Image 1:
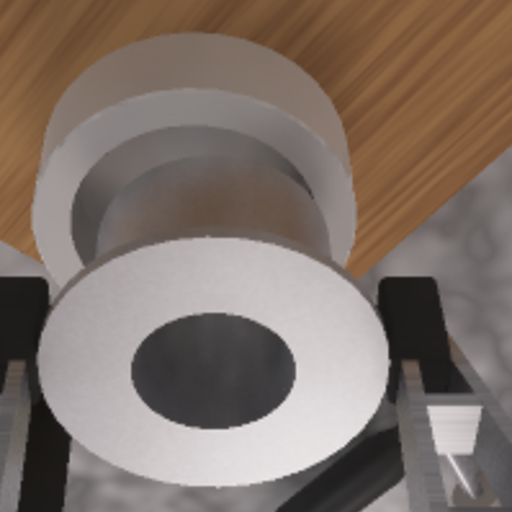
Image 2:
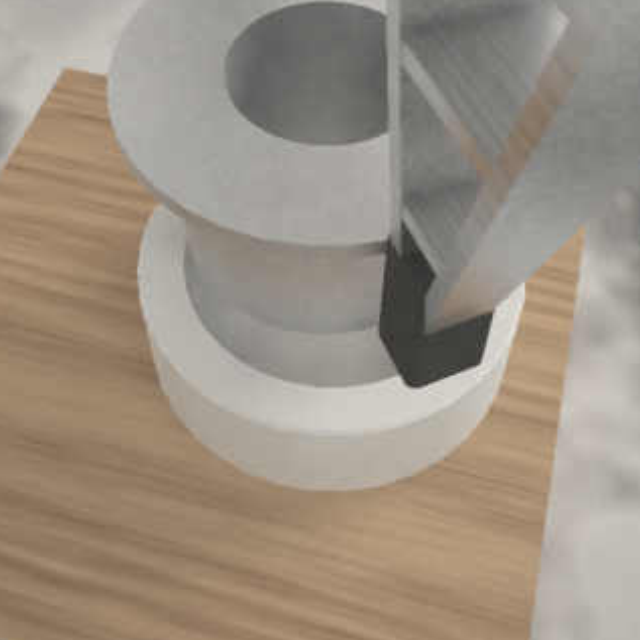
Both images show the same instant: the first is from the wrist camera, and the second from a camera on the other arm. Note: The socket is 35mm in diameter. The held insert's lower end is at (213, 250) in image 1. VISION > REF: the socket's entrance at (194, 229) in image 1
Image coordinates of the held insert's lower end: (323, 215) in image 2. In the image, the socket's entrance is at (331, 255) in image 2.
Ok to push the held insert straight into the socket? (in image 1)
No. Shift the held insert 2.7 mm left. Then push it straight in.
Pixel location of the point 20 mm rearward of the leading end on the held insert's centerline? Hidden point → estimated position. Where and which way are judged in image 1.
(213, 352)
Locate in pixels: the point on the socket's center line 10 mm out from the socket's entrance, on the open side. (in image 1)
(193, 275)
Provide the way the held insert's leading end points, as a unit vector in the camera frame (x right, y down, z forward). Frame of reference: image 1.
[0.00, -0.65, 0.76]
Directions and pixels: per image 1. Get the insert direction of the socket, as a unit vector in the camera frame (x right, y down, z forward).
[0.00, -0.65, 0.76]
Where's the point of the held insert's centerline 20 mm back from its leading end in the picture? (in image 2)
(325, 95)
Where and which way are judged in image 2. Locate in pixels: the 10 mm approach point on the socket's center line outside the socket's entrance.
(332, 202)
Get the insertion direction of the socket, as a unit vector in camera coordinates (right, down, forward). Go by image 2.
[0.01, 0.64, 0.77]
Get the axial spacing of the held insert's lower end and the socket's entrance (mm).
4.4 mm
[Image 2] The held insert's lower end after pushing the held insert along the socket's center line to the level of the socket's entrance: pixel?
(323, 238)
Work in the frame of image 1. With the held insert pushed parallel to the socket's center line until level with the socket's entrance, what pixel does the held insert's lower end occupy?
(213, 230)
